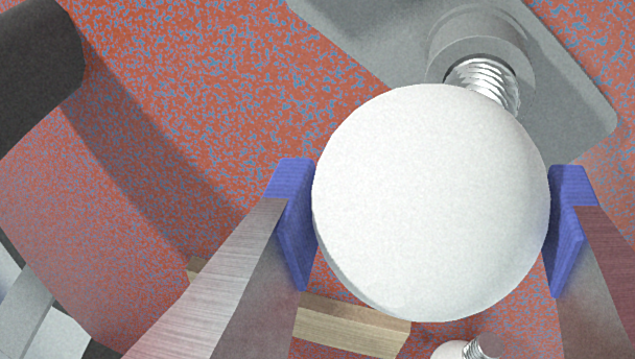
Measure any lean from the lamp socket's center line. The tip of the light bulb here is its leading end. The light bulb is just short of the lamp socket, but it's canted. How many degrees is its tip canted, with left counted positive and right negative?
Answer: -14°
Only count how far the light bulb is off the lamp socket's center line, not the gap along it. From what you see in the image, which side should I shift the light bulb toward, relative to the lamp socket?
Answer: The left
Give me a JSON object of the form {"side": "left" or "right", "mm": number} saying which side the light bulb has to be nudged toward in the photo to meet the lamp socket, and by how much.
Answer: {"side": "left", "mm": 1.1}
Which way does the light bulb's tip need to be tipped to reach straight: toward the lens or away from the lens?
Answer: Toward the lens, by 3°.
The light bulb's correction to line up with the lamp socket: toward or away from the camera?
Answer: Away
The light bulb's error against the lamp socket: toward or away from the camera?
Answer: Toward
